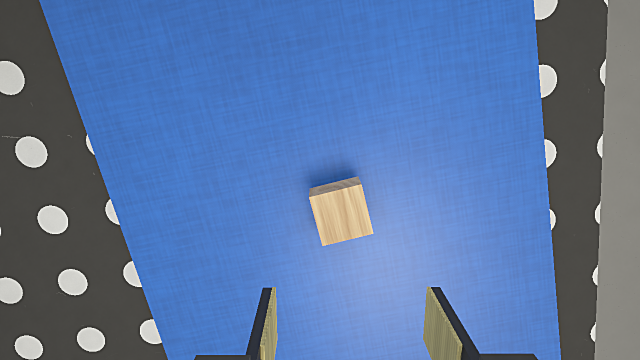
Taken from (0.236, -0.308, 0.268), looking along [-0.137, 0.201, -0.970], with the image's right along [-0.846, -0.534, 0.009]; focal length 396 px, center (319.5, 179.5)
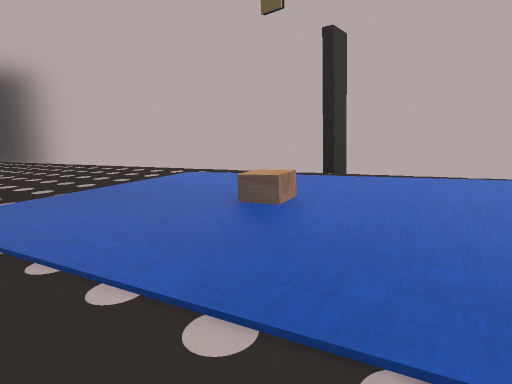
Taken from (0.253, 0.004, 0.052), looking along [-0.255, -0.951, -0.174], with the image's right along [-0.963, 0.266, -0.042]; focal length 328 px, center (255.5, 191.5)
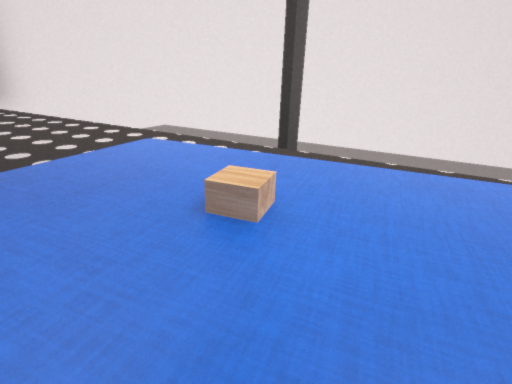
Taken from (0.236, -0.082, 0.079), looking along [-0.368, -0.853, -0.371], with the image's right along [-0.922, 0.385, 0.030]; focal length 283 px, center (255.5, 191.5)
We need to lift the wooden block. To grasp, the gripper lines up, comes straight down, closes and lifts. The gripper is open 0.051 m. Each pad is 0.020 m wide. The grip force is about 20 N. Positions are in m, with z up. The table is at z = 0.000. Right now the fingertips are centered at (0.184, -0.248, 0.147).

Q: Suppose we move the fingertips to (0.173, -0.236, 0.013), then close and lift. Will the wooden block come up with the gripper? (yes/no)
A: yes
